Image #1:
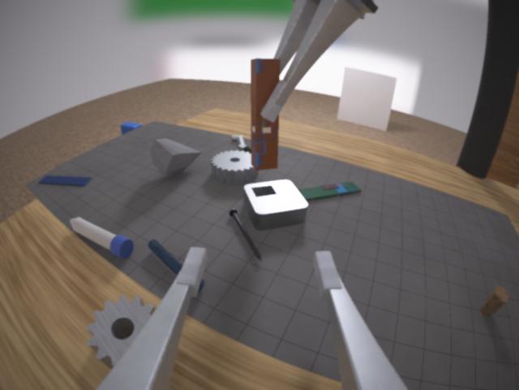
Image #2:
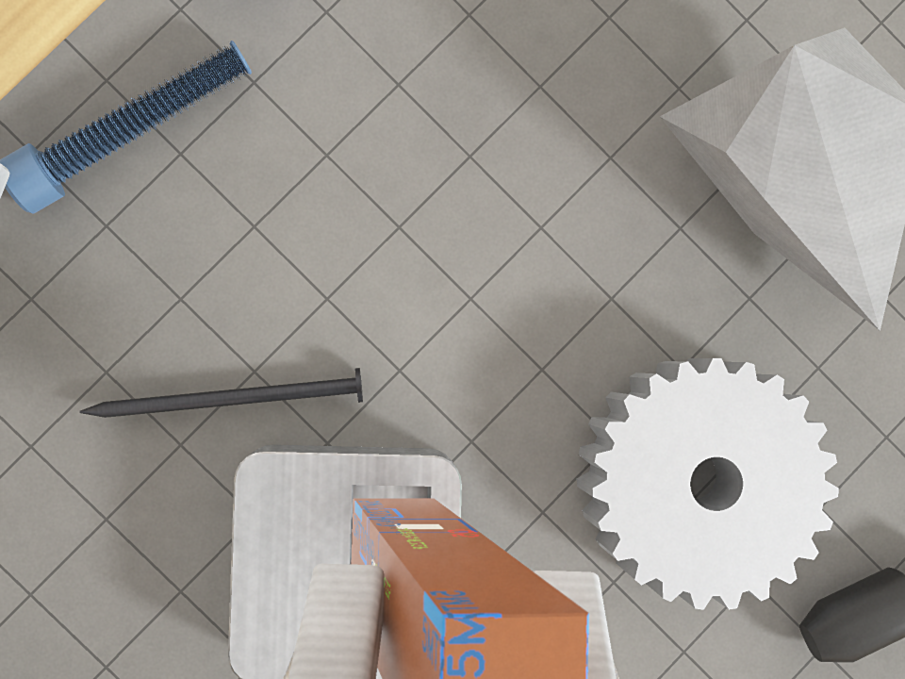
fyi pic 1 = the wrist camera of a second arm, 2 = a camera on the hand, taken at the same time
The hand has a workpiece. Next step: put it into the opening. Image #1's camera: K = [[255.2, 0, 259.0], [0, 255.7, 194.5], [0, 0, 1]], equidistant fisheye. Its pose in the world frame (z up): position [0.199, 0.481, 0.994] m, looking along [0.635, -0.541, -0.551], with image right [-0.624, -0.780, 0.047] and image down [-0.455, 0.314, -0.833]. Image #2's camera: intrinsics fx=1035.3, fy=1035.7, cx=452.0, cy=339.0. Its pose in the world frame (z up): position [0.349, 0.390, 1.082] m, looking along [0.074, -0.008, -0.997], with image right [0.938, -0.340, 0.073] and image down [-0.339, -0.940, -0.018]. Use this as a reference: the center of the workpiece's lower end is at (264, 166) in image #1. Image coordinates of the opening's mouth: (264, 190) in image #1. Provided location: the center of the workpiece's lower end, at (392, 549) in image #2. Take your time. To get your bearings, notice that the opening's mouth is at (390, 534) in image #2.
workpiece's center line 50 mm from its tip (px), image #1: (264, 105)
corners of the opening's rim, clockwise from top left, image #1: (250, 187), (271, 185), (277, 194), (255, 197)
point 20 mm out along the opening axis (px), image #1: (265, 170)
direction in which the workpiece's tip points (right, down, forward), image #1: [0.00, 0.89, 0.45]
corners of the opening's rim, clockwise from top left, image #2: (351, 484), (431, 486), (428, 584), (348, 583)
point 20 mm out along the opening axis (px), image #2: (391, 553)
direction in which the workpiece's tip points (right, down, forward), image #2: [-0.19, 0.02, 0.98]
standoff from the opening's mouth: 24 mm
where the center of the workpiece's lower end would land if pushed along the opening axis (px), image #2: (390, 527)
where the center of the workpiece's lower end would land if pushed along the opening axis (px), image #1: (262, 191)
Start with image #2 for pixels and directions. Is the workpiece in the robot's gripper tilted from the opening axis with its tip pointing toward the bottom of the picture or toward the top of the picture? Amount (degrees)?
0°
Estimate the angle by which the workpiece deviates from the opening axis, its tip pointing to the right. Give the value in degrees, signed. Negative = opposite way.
-7
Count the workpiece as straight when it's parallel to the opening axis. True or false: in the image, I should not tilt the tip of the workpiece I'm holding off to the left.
True
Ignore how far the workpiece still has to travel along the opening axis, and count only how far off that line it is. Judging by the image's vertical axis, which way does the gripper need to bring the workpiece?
Down
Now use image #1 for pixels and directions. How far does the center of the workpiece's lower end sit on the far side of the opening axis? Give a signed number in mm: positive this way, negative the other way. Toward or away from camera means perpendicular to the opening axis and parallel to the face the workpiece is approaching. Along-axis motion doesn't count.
0
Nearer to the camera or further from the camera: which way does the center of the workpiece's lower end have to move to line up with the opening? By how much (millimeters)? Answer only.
0 mm
